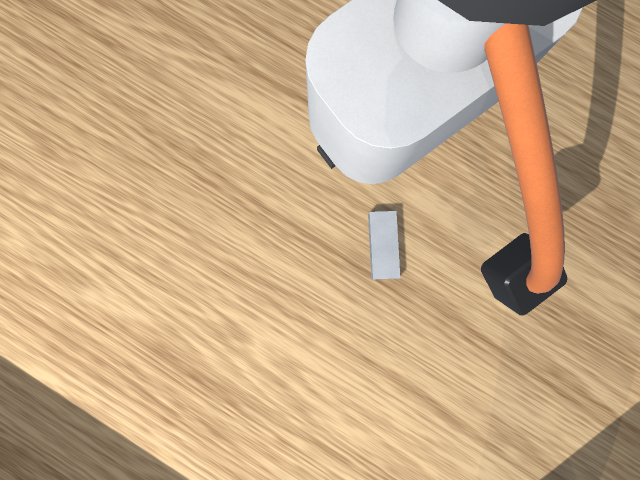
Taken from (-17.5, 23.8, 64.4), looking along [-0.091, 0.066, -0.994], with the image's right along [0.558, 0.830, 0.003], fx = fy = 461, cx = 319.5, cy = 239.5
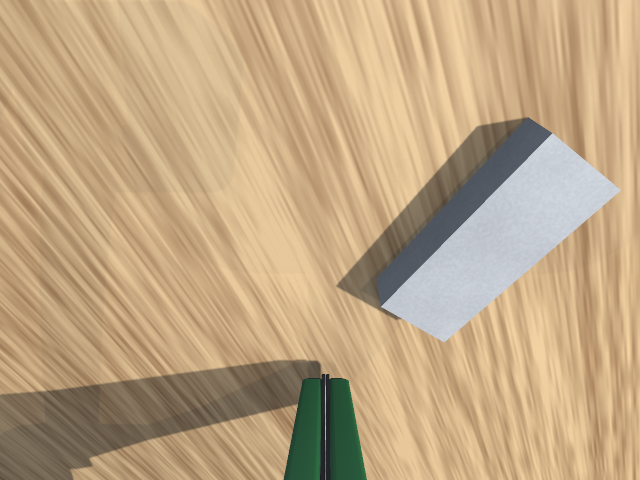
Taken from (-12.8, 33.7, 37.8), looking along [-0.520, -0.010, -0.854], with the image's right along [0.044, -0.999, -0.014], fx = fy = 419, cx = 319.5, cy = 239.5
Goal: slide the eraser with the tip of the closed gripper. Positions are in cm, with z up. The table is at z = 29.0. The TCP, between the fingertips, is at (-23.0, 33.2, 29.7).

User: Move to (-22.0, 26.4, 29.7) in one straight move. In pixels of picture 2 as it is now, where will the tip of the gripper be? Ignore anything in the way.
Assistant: (568, 382)

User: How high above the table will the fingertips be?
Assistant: 0.7 cm

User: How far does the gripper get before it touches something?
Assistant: All the way

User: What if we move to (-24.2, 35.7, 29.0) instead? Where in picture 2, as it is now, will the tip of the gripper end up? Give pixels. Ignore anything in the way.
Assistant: (247, 399)

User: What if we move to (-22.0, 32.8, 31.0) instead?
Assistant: (342, 413)

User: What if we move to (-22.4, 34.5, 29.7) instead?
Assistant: (281, 379)
